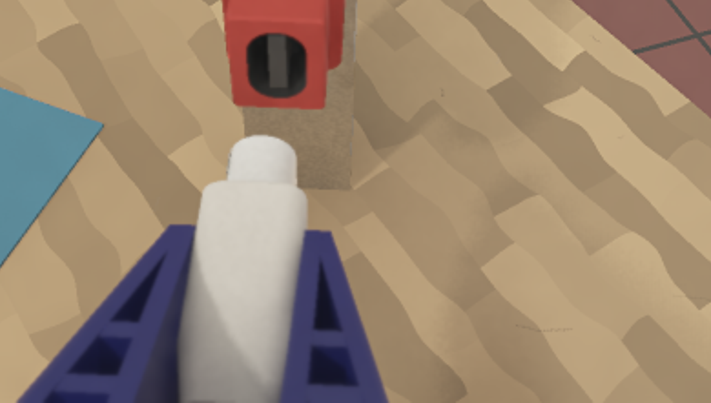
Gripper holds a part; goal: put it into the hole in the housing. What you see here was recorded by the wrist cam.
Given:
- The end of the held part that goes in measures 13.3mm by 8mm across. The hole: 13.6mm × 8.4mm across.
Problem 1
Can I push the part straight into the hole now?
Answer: Yes. It's lined up and straight, so slide it straight in.

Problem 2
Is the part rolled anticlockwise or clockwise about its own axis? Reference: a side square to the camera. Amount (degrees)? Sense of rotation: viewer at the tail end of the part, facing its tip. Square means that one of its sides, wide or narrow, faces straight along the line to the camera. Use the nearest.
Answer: Anticlockwise, 6.2°
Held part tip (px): (264, 167)
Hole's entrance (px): (277, 66)
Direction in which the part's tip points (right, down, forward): [0.04, -0.68, 0.73]
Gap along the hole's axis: 17 mm
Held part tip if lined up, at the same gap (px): (264, 167)
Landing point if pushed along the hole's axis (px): (276, 66)
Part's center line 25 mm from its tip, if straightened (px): (241, 357)
